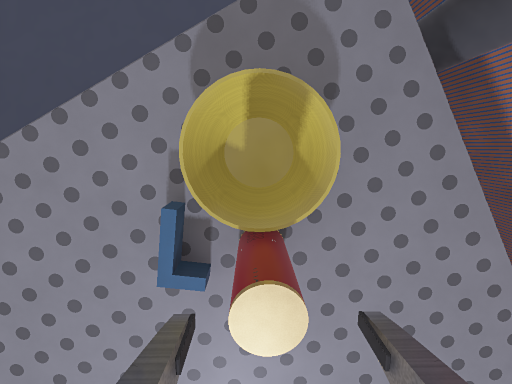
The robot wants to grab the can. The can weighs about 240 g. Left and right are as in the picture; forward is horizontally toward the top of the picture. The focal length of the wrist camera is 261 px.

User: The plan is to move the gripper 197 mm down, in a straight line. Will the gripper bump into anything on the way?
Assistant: Yes.

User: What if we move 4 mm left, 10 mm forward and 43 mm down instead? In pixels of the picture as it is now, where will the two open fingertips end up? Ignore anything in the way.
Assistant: (204, 255) and (322, 254)

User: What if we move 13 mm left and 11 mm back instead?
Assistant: (166, 343) and (326, 341)

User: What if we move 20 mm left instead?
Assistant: (147, 320) and (310, 318)
